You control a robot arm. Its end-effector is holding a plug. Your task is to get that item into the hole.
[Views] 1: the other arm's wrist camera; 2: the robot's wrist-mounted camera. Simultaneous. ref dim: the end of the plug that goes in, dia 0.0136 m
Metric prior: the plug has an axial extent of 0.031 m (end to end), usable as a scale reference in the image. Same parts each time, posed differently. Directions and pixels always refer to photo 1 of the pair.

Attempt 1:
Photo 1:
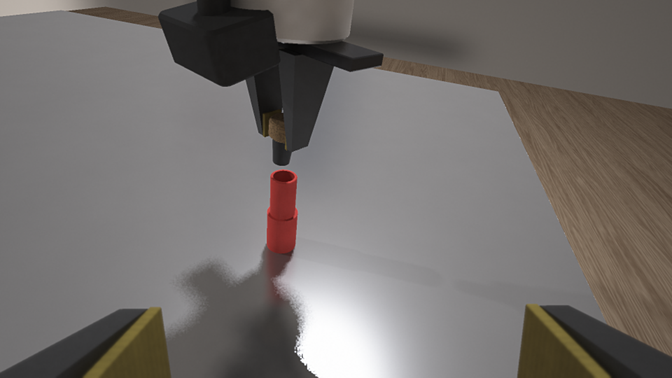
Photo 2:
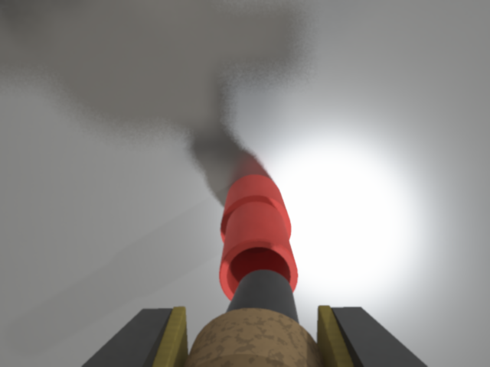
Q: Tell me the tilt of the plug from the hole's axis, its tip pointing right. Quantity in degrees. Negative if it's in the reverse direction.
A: -3
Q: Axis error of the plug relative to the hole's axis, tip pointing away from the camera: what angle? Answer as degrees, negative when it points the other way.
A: 5
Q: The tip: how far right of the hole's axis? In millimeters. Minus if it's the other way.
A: -2.2
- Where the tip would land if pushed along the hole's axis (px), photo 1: (280, 176)

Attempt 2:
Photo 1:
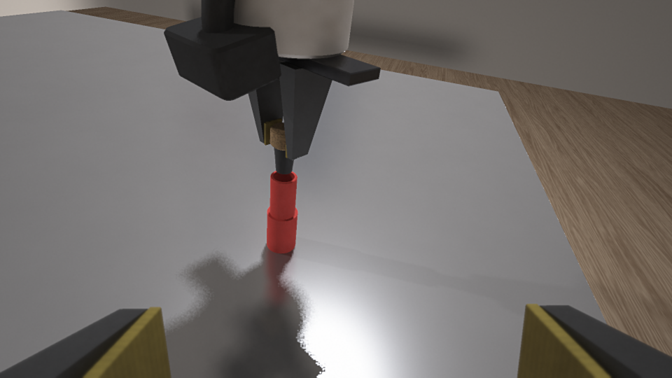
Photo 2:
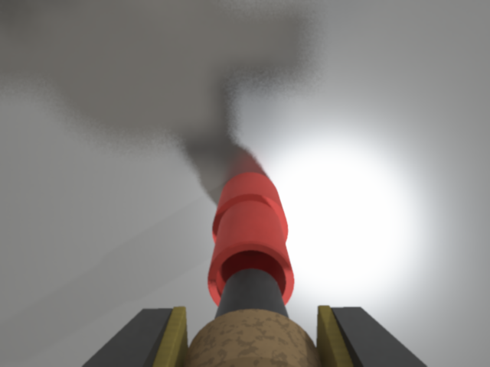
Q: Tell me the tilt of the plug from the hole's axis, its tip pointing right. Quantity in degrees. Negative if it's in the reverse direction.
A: 0
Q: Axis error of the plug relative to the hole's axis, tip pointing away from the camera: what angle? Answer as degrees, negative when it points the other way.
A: 0
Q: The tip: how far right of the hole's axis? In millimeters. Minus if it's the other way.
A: -0.1
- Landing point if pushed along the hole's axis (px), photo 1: (283, 176)

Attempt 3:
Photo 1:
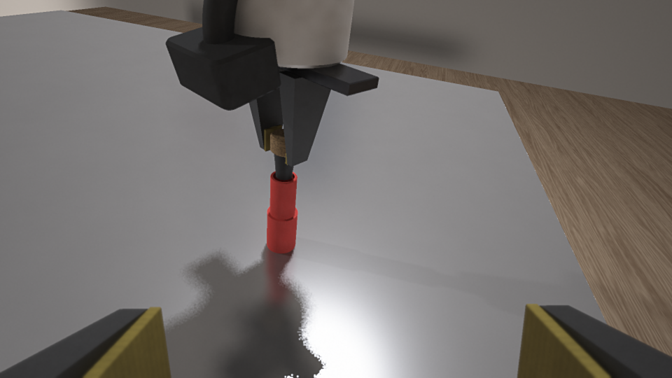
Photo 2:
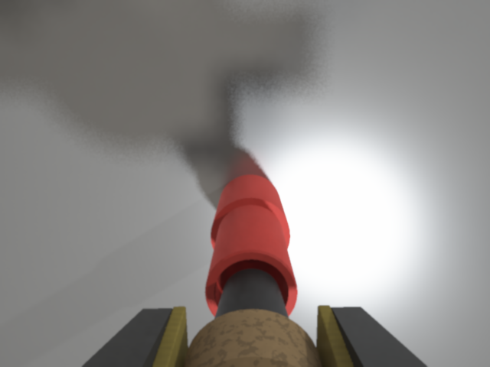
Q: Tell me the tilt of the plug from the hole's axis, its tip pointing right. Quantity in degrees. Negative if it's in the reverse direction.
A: 0
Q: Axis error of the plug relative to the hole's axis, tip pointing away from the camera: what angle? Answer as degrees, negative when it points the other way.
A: 0
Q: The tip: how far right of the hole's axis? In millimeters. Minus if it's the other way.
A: 0.0
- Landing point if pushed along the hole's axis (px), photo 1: (283, 176)
